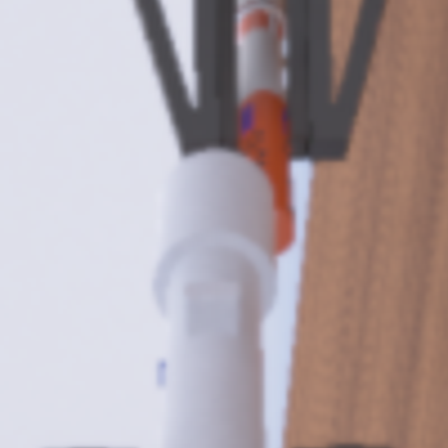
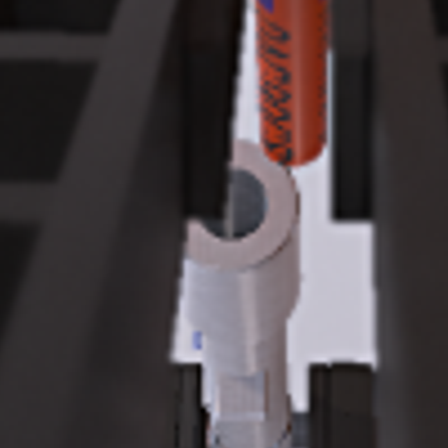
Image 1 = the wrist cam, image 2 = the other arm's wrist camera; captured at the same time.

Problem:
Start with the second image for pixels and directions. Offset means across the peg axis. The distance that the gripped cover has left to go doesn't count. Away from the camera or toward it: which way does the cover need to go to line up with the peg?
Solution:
away
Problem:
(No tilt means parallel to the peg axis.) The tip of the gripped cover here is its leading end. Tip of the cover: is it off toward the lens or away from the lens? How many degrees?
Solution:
Toward the lens, 3°
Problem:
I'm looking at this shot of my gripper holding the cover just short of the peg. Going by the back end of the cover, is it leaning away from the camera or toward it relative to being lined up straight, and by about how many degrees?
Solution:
Away from the camera, 3°
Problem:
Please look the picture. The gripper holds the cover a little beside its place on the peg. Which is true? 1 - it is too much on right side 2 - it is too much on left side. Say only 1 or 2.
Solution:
2
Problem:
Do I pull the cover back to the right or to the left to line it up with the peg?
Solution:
right
